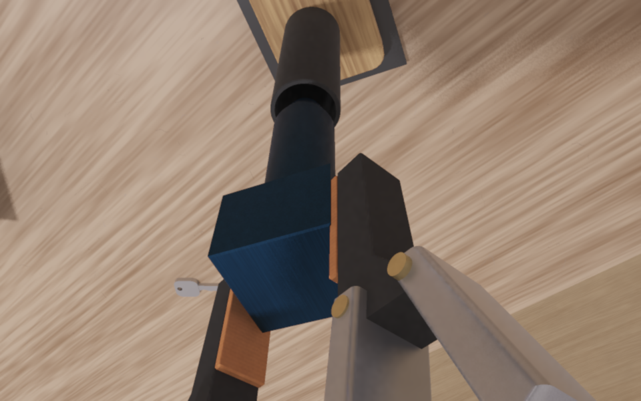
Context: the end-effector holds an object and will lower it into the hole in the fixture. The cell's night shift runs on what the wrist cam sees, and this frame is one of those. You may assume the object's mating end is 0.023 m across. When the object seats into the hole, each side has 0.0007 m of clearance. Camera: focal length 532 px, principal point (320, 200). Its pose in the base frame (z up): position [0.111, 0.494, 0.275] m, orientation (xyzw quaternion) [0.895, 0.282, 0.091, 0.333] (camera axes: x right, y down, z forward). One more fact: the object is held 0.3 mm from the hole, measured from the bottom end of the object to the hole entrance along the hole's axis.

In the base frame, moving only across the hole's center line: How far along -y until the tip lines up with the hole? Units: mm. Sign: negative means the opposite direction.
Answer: 0.0
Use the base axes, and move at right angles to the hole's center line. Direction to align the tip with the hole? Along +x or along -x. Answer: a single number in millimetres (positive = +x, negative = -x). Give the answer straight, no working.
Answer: -0.1
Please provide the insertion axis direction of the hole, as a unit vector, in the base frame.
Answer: [0.00, 0.00, -1.00]
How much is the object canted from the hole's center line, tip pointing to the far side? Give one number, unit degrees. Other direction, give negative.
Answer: 1
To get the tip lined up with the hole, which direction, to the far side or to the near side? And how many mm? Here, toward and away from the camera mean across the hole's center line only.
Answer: 0.0 mm
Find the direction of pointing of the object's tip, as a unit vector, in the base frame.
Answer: [0.01, -0.02, -1.00]
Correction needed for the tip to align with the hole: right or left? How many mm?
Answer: 0.0 mm
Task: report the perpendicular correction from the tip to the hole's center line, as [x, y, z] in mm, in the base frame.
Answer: [-0.1, 0.0, 0.0]
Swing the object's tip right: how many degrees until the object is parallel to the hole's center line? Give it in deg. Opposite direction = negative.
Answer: 0
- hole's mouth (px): (305, 111)
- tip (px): (305, 111)
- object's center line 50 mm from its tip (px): (299, 189)
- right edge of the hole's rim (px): (336, 114)
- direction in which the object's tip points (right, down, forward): [0.01, -0.63, 0.78]
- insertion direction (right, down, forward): [0.02, -0.65, 0.76]
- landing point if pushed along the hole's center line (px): (305, 111)
